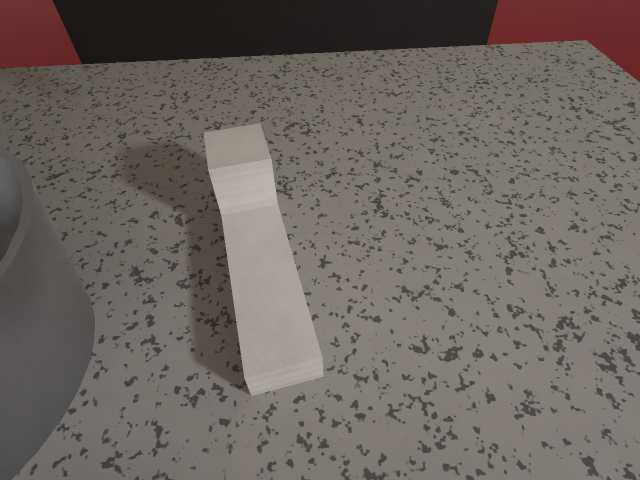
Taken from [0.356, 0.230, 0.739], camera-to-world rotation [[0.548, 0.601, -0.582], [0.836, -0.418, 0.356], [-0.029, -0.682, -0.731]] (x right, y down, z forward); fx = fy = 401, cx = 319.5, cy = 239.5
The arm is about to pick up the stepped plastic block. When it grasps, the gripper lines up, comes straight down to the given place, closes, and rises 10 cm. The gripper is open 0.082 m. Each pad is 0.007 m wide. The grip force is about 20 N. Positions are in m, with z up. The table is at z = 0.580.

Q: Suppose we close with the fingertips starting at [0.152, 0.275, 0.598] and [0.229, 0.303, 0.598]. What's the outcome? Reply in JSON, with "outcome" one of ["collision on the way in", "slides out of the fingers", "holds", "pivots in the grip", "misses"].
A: {"outcome": "holds"}

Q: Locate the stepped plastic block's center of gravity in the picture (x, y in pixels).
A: [254, 230]
